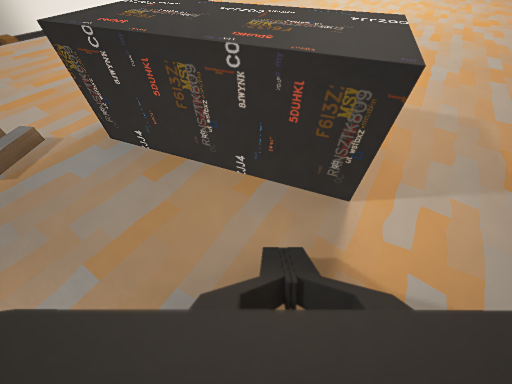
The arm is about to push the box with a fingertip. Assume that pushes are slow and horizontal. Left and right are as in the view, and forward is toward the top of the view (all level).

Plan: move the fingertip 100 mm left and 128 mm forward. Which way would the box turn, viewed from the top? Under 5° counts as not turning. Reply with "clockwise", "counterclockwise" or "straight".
clockwise

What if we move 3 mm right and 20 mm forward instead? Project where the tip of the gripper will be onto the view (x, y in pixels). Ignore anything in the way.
[285, 222]
